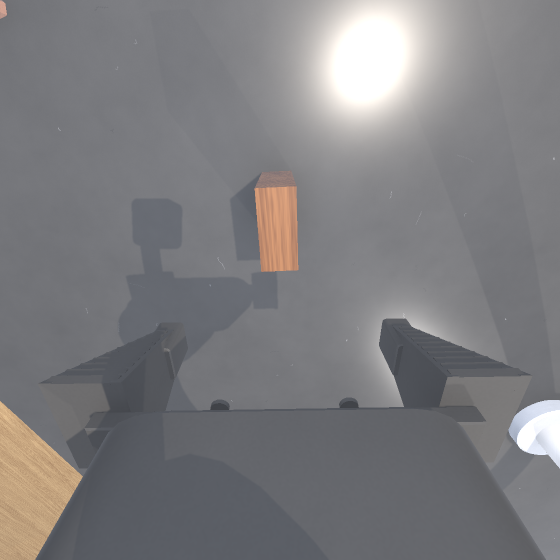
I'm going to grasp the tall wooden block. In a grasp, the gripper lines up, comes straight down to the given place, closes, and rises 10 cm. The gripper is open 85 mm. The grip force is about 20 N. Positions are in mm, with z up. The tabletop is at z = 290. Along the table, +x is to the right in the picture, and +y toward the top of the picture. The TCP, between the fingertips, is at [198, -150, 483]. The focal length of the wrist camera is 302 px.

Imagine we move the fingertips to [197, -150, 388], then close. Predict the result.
The fingers miss it, and close on air.

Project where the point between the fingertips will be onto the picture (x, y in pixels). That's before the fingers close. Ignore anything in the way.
[280, 256]

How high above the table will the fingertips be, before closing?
98 mm
